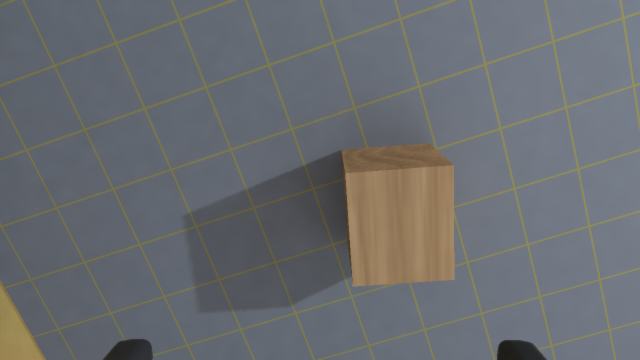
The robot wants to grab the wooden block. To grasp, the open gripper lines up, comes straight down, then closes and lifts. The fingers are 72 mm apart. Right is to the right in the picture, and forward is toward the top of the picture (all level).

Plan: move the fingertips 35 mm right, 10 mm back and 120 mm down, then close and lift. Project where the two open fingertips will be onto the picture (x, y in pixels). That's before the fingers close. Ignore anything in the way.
[321, 208] and [477, 208]

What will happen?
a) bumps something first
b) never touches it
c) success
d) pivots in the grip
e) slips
c

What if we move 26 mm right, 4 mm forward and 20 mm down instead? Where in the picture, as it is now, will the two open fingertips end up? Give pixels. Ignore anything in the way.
[284, 288] and [575, 288]

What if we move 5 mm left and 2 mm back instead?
[127, 357] and [471, 358]

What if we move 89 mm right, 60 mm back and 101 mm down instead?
[441, 326] and [601, 326]

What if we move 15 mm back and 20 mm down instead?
[185, 352] and [463, 353]
